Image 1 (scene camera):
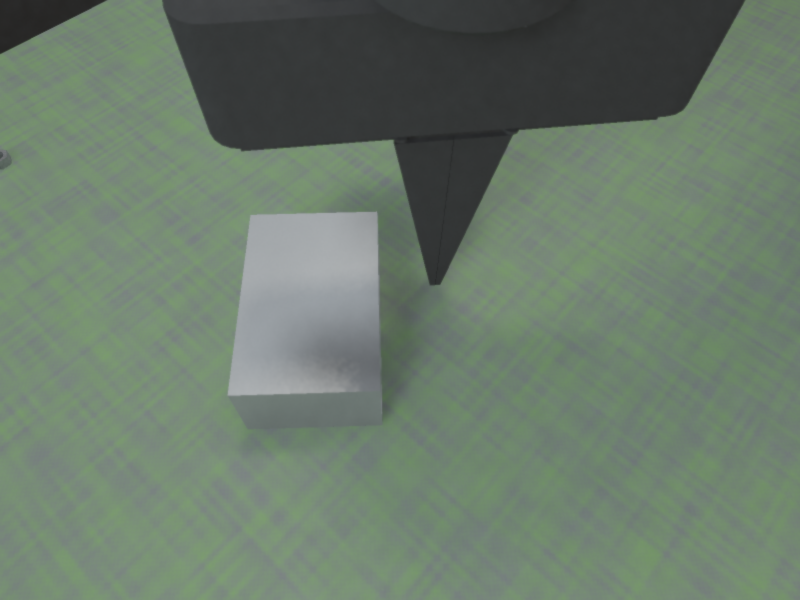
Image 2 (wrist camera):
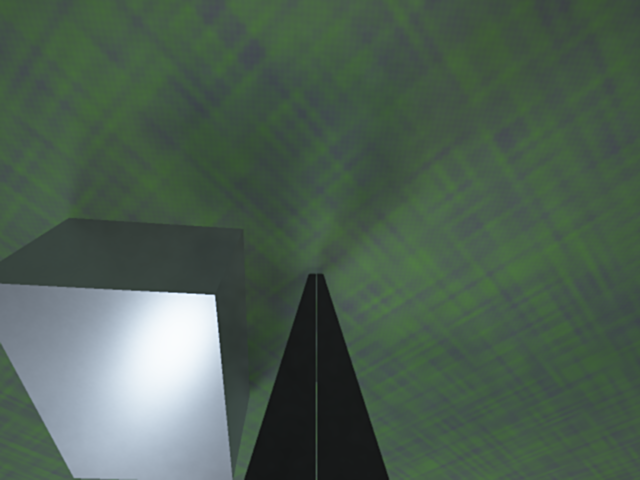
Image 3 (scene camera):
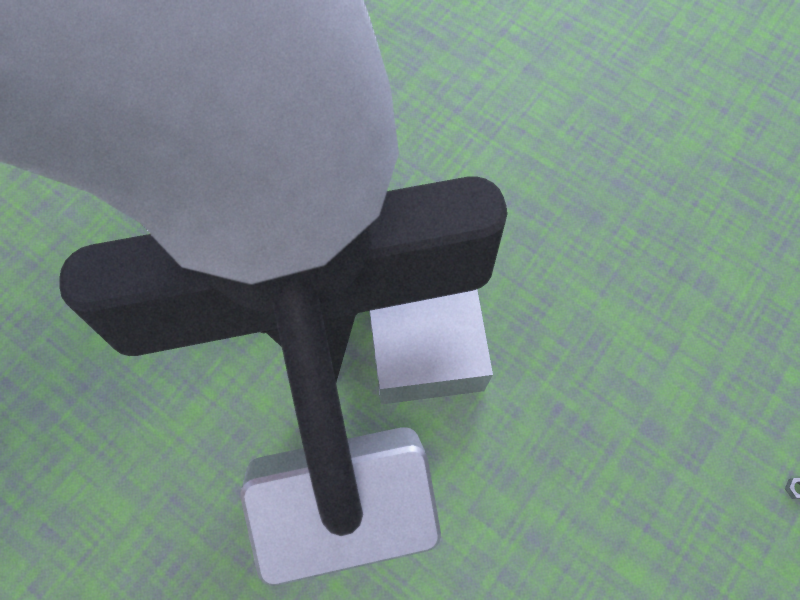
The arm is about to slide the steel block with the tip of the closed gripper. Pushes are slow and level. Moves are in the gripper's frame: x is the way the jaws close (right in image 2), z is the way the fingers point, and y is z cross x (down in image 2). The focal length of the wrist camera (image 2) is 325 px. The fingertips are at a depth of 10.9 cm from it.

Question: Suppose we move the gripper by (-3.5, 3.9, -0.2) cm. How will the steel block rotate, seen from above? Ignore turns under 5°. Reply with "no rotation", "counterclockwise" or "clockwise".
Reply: clockwise

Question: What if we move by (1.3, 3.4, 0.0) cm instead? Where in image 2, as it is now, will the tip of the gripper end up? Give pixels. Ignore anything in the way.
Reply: (348, 349)

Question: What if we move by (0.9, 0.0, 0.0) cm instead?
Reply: (342, 282)

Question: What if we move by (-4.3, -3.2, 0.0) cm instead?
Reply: (161, 194)
